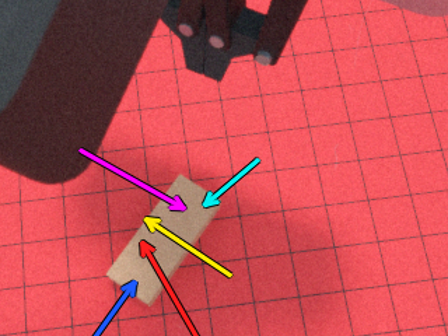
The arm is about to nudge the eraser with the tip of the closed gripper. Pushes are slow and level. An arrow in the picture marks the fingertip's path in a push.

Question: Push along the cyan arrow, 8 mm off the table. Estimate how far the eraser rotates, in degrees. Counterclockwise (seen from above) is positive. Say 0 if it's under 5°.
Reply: 0
